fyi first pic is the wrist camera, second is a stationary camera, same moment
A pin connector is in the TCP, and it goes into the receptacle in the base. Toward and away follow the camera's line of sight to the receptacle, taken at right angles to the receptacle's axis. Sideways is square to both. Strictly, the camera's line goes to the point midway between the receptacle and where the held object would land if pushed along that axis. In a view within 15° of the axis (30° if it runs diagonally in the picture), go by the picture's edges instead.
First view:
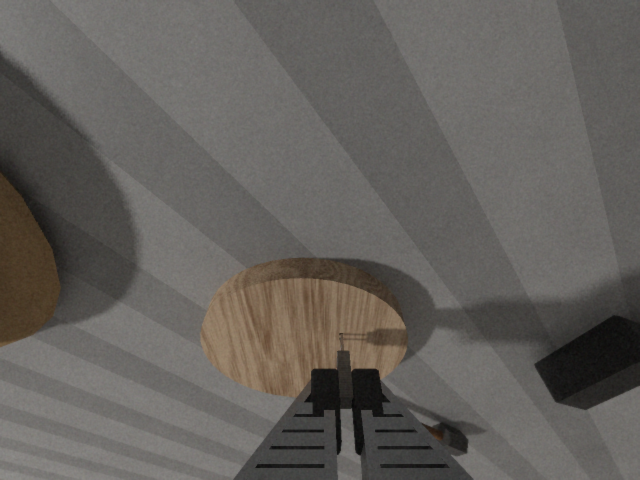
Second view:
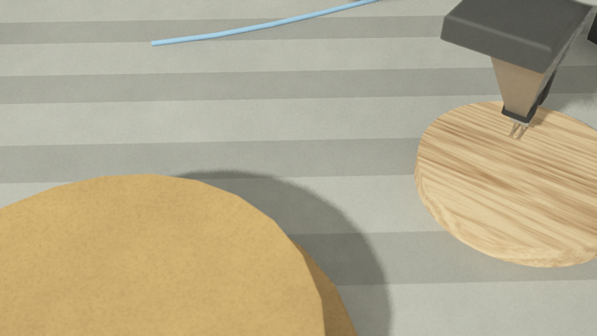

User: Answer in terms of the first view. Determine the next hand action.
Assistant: It's lined up and straight, so slide it straight in.
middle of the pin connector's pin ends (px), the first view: (341, 337)
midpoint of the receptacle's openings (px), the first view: (341, 336)
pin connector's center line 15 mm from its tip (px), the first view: (344, 384)
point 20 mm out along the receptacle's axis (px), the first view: (345, 403)
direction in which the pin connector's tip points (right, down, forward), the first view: [0.00, -0.62, 0.79]
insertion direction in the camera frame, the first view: [0.00, -0.62, 0.78]
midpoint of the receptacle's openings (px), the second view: (515, 136)
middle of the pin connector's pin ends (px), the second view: (515, 136)
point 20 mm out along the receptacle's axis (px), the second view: (532, 87)
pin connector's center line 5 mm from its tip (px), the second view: (519, 124)
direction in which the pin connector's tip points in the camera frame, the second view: [0.00, 0.72, 0.69]
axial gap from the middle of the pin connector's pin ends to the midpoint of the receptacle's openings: 0.2 mm
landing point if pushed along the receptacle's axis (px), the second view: (515, 136)
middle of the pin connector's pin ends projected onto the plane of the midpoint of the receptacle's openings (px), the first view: (341, 336)
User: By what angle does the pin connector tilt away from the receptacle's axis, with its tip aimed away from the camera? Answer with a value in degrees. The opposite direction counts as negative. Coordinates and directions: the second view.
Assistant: 0
